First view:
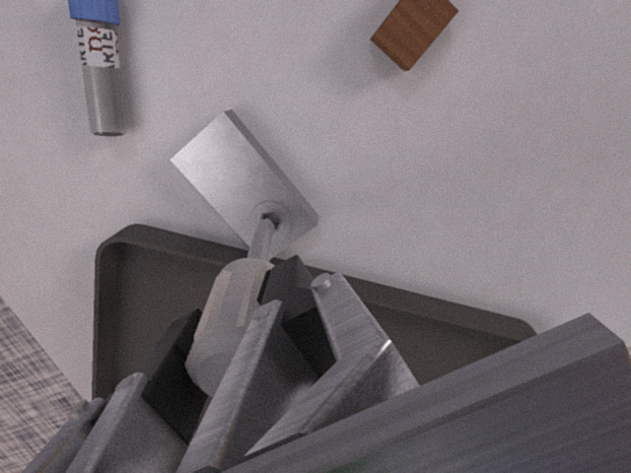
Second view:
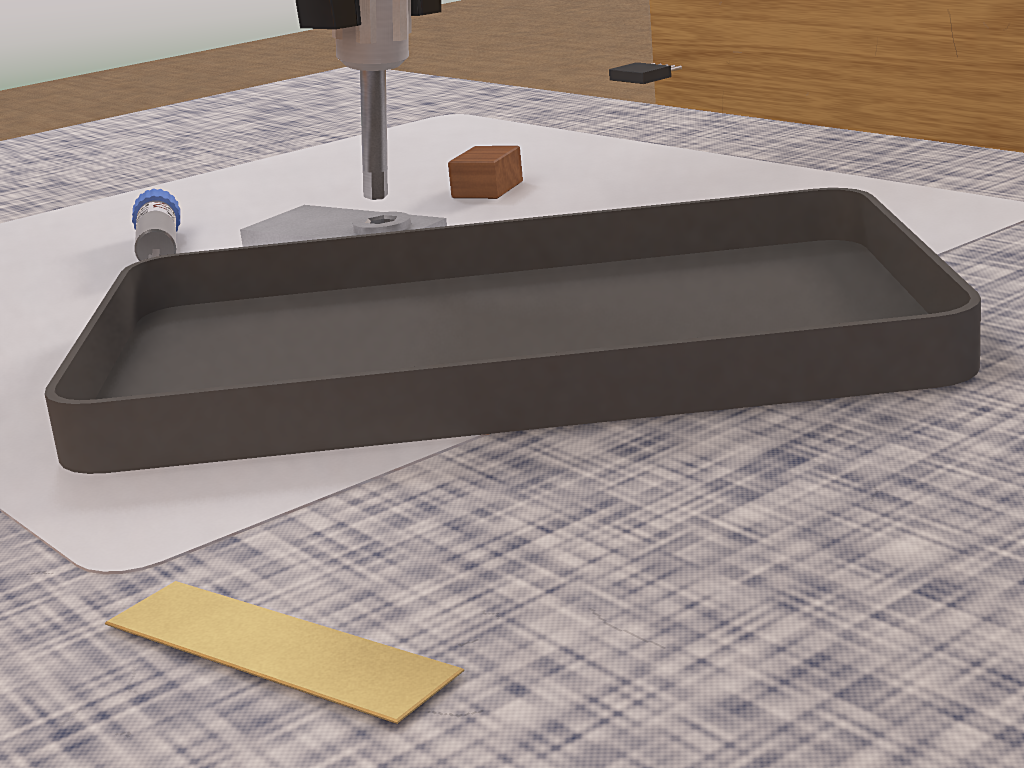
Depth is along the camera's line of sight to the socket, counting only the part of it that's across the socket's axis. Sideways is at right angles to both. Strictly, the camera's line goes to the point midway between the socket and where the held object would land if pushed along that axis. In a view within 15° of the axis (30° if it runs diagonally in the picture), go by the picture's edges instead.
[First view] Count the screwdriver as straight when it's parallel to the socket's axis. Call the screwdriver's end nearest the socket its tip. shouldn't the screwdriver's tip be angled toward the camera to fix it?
no
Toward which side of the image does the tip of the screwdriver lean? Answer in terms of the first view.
Left
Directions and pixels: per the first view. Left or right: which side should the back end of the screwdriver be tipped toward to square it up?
Left
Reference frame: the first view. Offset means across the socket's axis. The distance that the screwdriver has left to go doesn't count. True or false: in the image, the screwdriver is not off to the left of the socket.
False
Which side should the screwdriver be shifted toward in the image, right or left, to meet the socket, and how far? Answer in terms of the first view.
Right, 1.2 mm
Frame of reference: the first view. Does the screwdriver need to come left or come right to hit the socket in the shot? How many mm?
Right, 1.2 mm
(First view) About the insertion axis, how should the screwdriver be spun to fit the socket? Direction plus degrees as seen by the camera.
CCW 8°
